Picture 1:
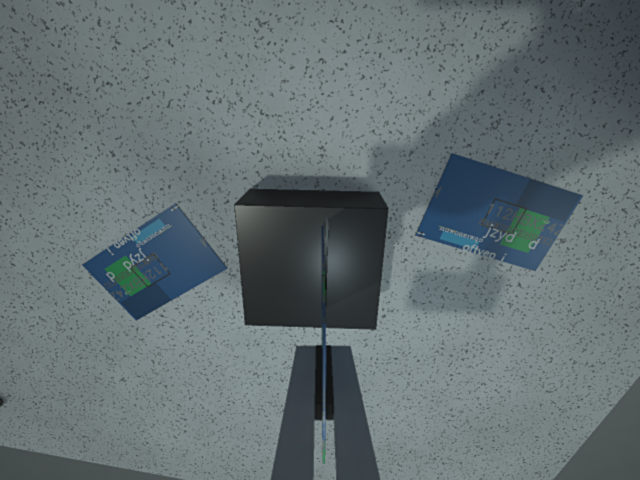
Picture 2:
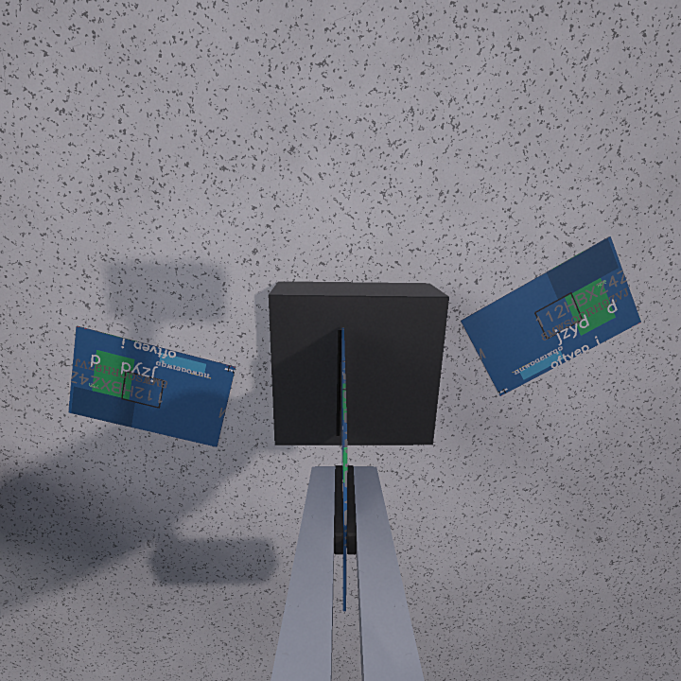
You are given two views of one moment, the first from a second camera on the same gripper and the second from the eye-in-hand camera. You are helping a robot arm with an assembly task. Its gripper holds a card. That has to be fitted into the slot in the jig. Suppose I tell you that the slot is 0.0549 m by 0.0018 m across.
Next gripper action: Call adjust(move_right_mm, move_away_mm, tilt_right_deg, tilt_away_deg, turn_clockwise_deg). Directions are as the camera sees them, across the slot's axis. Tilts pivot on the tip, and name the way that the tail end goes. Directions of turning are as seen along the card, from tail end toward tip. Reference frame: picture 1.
adjust(1.8, -3.0, -2, 2, 1)
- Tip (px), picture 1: (322, 272)
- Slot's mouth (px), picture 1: (325, 264)
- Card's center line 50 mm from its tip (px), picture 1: (323, 327)
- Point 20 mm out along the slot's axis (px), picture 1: (325, 282)
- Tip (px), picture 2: (342, 382)
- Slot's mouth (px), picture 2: (338, 385)
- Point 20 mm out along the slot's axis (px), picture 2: (340, 405)
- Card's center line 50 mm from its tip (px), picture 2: (343, 449)
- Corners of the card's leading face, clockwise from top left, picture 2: (342, 330), (344, 330), (343, 430), (341, 430)
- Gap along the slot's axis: 3.3 mm
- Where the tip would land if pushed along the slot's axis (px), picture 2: (342, 379)
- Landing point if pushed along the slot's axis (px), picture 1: (322, 269)
